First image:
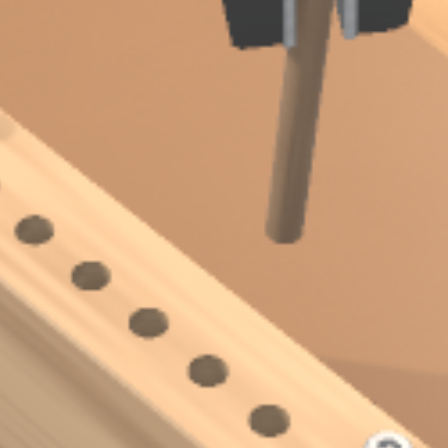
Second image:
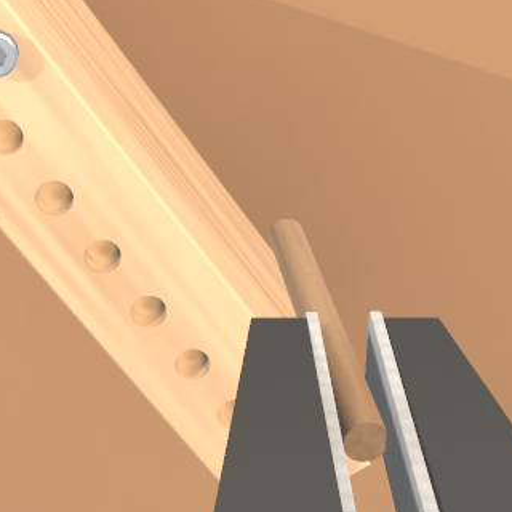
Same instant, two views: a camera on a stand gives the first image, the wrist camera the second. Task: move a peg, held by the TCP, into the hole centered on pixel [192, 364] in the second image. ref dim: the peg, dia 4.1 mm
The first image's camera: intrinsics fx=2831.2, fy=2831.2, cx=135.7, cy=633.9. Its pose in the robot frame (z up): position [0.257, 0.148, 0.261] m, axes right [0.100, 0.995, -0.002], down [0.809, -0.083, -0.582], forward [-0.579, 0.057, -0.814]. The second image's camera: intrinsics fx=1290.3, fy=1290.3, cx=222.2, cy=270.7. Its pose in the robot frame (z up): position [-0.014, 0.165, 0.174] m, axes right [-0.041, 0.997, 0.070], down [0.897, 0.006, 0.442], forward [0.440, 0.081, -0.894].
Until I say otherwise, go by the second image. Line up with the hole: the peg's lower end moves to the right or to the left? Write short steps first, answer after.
Leading end at (285, 234), hole at (192, 364)
Gap along the axis ≈ 1.1 mm
Pushed straight in, it lands at (284, 231)
Its miss has a component of 114.0 px to the right
Scale that way ≈ 8.39 px/mm
Offset = 114.0 / 8.39 = 13.6 mm
So: Left
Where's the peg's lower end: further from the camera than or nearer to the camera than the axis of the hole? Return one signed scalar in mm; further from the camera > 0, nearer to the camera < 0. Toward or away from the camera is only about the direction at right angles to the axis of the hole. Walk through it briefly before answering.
The second image: leading end at (285, 234), hole at (192, 364)
The first image: leading end at (284, 230), hole at (208, 371)
Let g be the gap along the axis, d the offset away from the second image's camera, and s the offset to the right in the second image
s ≈ 13.6 mm
In the second image it looks -13.8 mm out along the axis: 0.51 g + 0.86 d - 0.07 s = -13.8
In the first image it looks 15.2 mm out along the axis: 0.65 g - 0.71 d + 0.25 s = 15.2
Solving: g = 1.1 mm, d = -15.6 mm
So: -15.6
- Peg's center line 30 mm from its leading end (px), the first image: (310, 18)
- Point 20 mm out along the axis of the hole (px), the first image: (212, 237)
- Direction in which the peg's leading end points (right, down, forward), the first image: [-0.05, 0.58, 0.81]
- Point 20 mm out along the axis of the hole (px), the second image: (201, 458)
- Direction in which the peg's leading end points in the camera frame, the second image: [-0.12, -0.44, 0.89]
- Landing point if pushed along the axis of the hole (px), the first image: (283, 237)
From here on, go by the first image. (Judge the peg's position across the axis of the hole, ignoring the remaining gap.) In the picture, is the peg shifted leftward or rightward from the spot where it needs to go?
It's shifted rightward.
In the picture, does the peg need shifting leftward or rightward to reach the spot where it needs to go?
It needs shifting leftward.
